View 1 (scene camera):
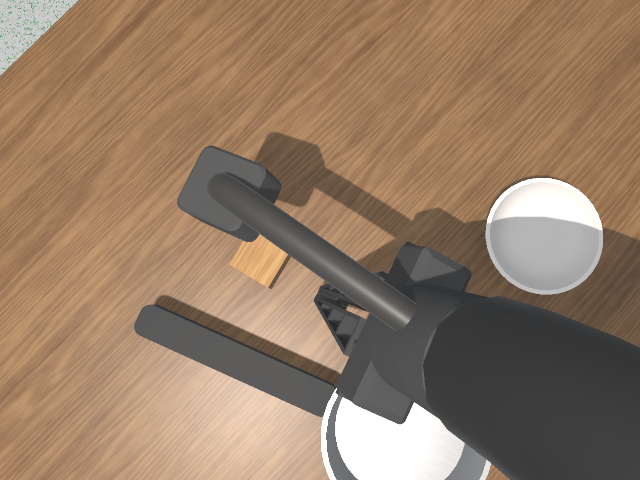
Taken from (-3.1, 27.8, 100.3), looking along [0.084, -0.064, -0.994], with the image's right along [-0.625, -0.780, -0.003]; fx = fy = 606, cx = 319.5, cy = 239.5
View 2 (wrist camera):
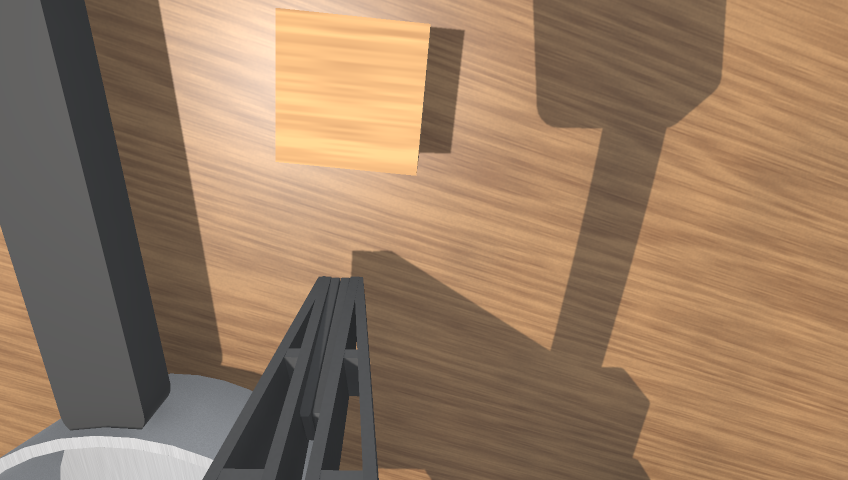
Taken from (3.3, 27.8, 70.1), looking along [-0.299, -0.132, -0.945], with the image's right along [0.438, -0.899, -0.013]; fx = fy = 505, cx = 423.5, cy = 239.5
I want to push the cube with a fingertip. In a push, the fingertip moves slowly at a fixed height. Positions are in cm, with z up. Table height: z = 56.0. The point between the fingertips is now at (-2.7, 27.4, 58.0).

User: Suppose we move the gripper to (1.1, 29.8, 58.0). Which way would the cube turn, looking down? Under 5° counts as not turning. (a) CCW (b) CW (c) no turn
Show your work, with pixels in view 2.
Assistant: The push goes from (342, 289) to (309, 116).
In view 2, it goes mostly up.
The center of mass is at (359, 92).
The push's line passes left of the center of mass.
Pushing up, left of the center of mass, turns it clockwise.
Answer: b

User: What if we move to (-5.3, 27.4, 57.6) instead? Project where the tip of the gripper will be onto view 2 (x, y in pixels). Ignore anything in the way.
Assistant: (309, 358)

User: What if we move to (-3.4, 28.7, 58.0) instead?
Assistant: (286, 291)

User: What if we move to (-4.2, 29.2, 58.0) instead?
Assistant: (261, 307)
